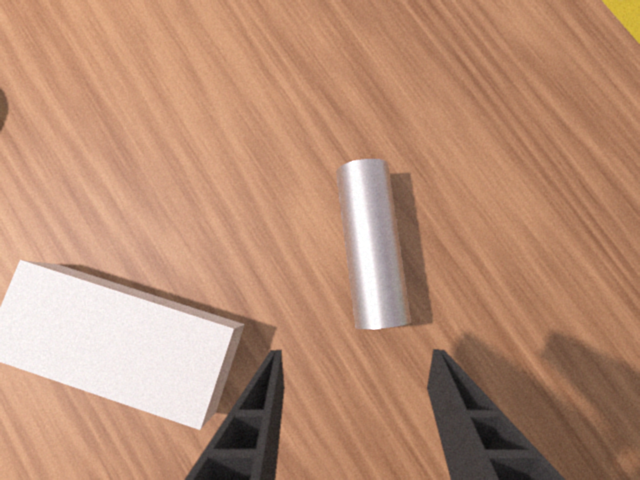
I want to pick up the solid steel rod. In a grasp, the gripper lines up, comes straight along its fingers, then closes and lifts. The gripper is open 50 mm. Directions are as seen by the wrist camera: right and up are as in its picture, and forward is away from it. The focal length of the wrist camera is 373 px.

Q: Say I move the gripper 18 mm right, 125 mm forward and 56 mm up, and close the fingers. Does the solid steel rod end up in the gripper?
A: Yes.

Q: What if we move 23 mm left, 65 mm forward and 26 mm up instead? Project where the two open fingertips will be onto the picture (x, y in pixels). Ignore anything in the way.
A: [251, 275] and [348, 274]

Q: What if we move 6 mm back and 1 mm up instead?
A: [281, 371] and [435, 371]

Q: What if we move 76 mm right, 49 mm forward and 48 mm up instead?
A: [453, 232] and [560, 231]

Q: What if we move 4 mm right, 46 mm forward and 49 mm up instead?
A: [301, 230] and [408, 229]

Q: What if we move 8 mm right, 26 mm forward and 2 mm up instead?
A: [308, 342] and [430, 342]

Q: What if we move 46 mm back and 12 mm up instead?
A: [262, 386] and [491, 386]

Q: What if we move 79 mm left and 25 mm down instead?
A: [53, 441] and [198, 441]
